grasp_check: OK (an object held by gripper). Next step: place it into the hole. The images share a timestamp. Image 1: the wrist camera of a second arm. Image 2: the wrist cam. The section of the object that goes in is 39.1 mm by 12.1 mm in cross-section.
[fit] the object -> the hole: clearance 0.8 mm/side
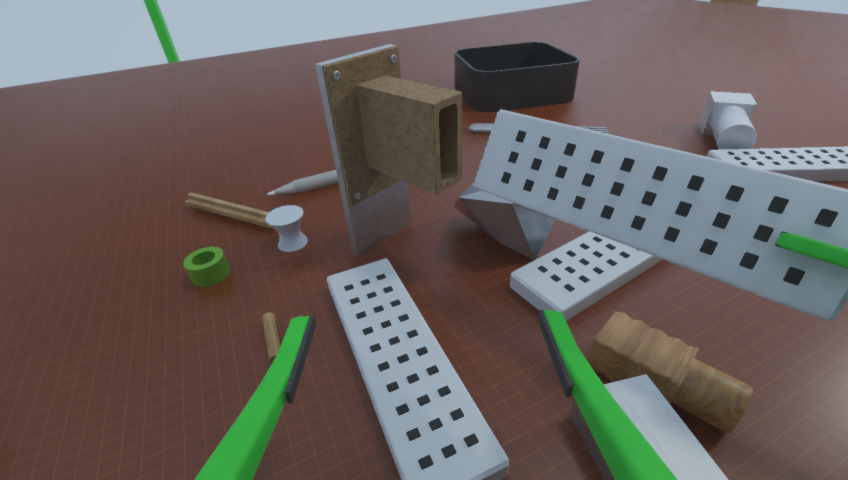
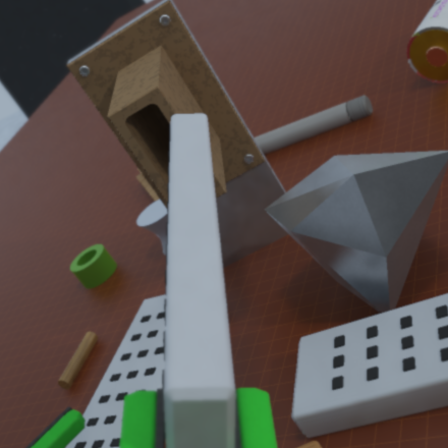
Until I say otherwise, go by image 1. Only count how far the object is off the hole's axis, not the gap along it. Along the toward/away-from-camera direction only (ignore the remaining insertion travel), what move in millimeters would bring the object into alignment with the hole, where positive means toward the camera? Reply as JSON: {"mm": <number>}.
{"mm": 8}
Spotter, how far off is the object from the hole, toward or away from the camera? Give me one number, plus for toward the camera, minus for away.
-8 mm
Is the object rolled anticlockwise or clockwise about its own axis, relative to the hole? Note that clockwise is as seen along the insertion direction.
clockwise
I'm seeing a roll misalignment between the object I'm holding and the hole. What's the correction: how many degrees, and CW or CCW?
30° CCW
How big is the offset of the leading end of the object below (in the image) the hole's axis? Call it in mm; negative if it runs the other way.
-4
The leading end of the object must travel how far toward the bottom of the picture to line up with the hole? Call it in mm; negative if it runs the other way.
4
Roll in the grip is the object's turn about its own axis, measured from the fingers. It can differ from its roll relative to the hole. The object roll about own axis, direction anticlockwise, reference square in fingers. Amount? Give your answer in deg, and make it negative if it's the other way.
0
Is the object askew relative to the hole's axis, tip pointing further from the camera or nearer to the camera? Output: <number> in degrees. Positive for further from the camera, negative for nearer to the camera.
0
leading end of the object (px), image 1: [489, 150]
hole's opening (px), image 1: [448, 145]
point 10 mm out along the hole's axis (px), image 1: [464, 150]
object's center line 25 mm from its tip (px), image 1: [534, 164]
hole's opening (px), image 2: [168, 155]
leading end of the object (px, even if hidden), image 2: [190, 167]
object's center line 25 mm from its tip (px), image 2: [191, 199]
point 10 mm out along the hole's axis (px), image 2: [168, 166]
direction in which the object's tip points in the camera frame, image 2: [-0.02, -0.51, 0.86]
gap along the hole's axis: 19 mm
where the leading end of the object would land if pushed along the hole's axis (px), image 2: [189, 145]
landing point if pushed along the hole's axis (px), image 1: [459, 141]
